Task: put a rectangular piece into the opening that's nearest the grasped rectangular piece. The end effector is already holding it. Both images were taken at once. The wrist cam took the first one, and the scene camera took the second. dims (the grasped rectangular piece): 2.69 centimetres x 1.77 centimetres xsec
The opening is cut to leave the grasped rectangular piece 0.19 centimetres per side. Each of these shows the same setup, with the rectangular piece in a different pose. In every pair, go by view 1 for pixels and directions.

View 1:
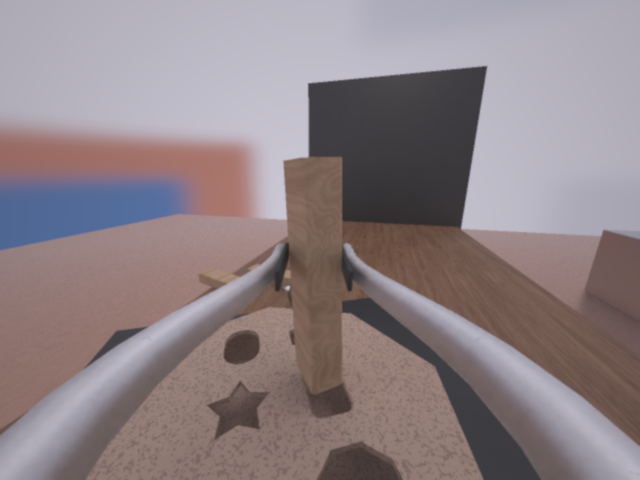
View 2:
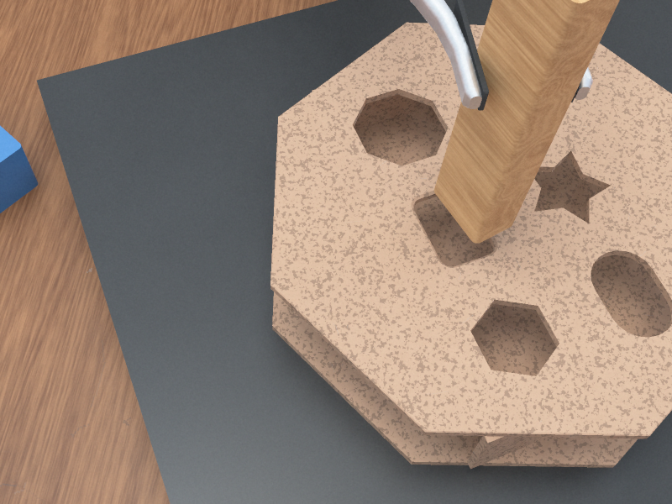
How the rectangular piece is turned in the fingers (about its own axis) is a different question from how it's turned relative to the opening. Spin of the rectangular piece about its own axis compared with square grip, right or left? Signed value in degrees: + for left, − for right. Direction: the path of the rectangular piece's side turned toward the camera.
-23.0
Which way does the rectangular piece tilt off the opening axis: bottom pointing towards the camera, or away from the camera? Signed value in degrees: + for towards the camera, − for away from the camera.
-0.6
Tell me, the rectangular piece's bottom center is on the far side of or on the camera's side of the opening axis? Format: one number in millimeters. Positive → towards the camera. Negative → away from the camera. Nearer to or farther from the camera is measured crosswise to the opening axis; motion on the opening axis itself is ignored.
0
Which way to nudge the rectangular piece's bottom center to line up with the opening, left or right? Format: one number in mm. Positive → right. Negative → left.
5
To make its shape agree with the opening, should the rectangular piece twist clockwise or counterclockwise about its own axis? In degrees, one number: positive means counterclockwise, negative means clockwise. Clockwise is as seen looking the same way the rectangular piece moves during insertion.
-9.1
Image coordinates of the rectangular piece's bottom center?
(317, 370)
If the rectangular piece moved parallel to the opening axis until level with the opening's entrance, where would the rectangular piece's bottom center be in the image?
(317, 387)
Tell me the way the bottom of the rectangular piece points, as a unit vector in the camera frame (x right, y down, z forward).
[0.03, 0.96, 0.27]

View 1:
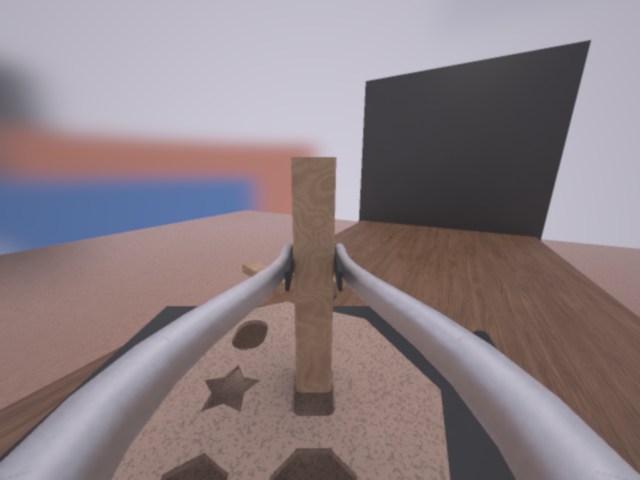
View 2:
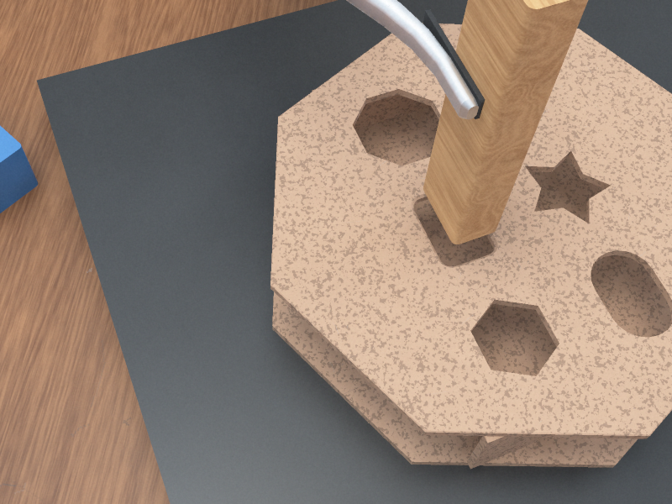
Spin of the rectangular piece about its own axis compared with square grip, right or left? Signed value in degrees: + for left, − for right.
0.0
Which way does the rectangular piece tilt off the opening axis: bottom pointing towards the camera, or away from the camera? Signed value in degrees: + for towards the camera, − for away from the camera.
0.0
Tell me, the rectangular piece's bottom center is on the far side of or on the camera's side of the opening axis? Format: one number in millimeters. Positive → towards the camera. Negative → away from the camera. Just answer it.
0
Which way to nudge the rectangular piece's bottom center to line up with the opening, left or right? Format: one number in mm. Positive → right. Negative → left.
0
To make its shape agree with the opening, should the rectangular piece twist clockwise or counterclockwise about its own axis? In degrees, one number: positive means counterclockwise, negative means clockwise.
0.0
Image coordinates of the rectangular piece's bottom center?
(313, 370)
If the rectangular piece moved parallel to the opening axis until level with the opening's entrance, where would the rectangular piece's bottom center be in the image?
(313, 388)
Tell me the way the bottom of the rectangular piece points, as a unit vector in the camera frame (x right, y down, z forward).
[0.00, 0.97, 0.26]
